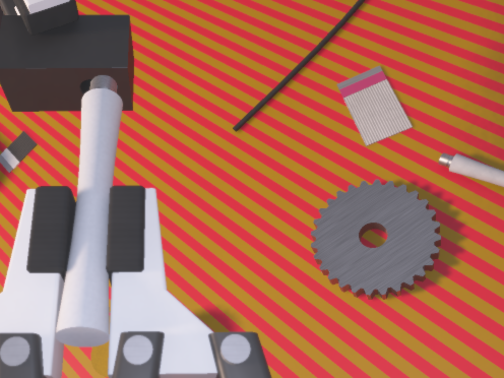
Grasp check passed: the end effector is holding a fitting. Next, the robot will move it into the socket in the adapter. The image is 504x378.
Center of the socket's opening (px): (94, 88)
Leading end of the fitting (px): (103, 84)
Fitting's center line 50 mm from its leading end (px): (86, 290)
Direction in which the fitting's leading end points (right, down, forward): [-0.02, -0.84, 0.54]
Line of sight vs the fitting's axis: 43°
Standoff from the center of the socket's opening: 4.6 mm
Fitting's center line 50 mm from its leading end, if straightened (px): (90, 304)
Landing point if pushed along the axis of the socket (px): (104, 68)
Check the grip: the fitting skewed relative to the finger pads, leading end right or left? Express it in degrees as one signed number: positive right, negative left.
0
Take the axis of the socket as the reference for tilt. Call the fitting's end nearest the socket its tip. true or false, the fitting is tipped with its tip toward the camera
false
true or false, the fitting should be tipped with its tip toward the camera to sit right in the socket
true
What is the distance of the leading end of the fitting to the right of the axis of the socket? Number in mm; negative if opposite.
2.1
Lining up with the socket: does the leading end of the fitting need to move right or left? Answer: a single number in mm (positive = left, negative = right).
2.1
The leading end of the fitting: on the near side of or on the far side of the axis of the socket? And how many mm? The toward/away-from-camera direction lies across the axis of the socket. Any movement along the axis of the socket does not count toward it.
Near side, 7.4 mm
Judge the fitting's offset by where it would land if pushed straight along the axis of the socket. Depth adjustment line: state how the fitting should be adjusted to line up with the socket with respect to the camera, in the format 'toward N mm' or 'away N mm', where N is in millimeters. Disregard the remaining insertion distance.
away 7.4 mm
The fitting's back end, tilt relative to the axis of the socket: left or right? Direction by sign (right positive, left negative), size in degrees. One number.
-1
